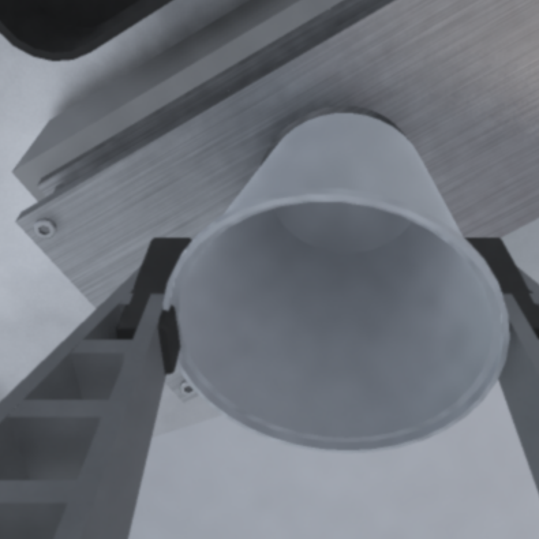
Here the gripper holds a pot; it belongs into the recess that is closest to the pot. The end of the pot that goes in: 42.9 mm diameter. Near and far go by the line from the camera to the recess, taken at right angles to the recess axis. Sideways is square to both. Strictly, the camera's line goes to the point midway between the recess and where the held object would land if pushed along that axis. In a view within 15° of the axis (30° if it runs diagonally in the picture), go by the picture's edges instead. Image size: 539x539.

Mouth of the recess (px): [338, 184]
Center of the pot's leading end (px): [344, 188]
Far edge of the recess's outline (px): [368, 245]
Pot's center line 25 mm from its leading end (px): [339, 241]
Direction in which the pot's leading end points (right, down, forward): [0.11, -0.52, 0.84]
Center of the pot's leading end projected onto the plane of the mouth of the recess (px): [338, 175]
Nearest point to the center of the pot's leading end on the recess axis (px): [344, 198]
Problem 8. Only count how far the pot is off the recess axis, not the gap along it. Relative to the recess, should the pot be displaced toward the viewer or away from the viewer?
Away from the viewer
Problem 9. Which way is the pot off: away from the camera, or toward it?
toward
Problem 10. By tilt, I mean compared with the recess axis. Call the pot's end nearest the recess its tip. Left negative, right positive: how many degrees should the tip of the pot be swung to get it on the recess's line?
-15°
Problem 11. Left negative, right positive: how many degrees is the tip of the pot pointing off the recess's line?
15°
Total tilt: 15 deg
